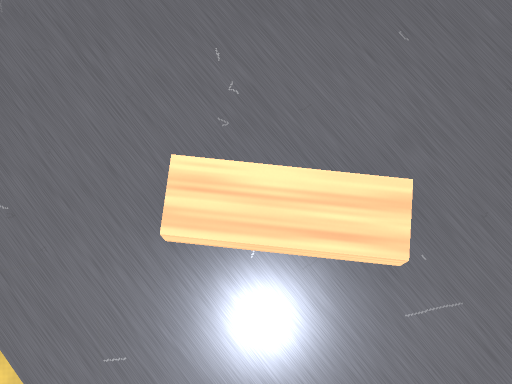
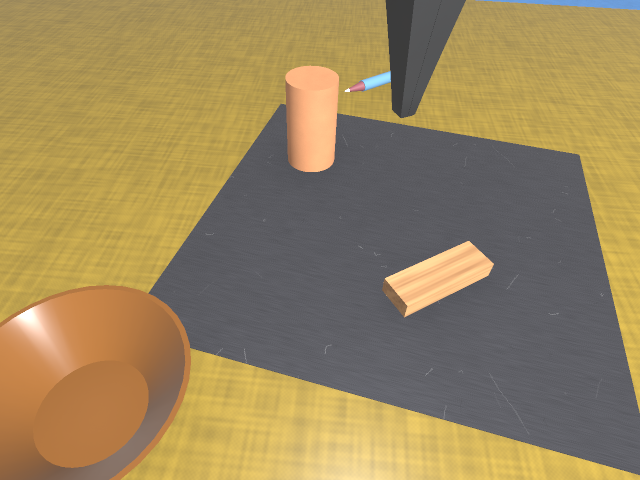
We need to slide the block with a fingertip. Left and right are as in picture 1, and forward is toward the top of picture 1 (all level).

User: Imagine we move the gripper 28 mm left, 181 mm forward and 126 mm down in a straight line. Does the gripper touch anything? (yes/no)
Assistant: yes
